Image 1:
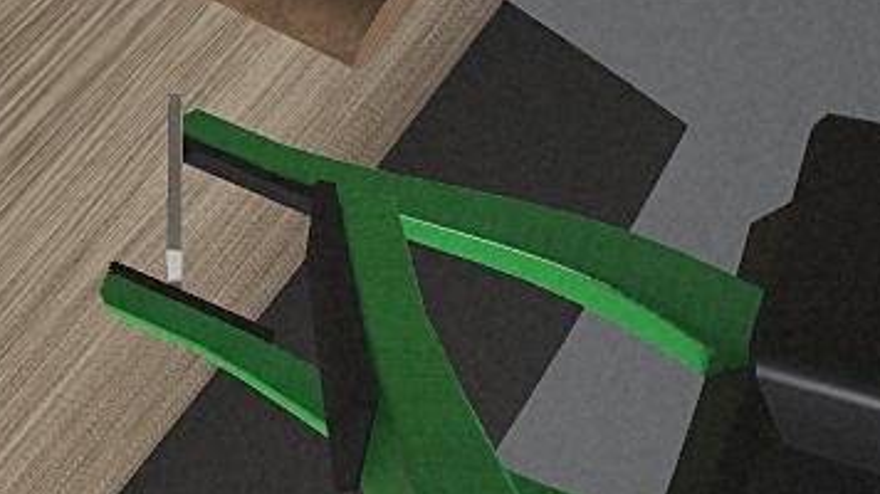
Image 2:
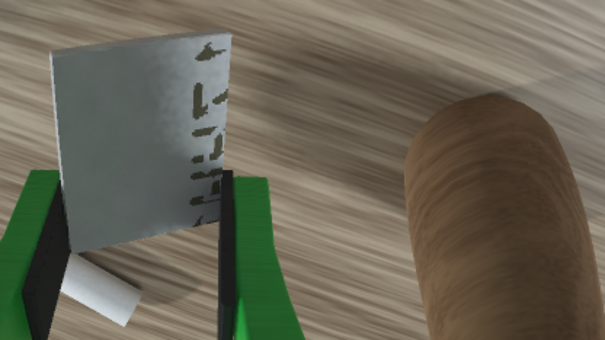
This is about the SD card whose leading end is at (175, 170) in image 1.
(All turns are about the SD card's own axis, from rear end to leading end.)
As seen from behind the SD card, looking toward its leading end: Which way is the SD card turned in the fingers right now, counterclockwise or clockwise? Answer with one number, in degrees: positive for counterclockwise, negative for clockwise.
-23.6

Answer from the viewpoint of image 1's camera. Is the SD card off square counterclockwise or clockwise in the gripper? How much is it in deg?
counterclockwise, 23.6°

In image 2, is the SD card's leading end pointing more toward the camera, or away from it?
toward
